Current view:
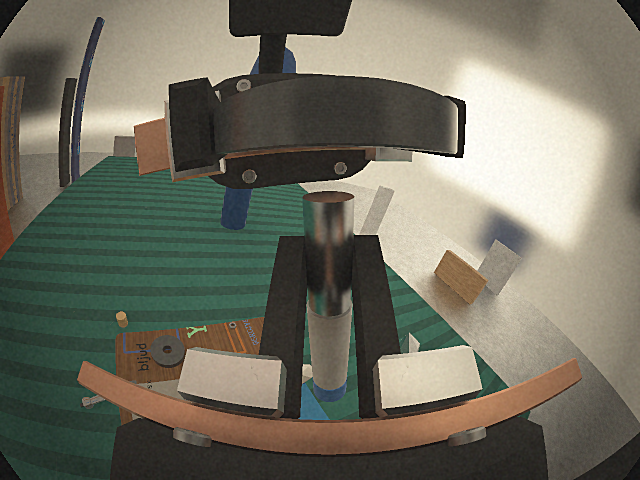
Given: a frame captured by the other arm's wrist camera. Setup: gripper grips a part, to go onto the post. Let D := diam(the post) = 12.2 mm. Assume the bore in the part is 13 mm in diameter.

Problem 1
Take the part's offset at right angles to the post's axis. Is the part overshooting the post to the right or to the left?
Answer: right

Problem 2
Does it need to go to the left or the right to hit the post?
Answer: left

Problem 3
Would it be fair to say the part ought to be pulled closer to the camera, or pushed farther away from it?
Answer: pushed

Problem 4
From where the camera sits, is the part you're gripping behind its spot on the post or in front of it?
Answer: In front

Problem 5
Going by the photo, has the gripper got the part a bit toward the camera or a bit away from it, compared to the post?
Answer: A bit toward the camera, 5 mm.
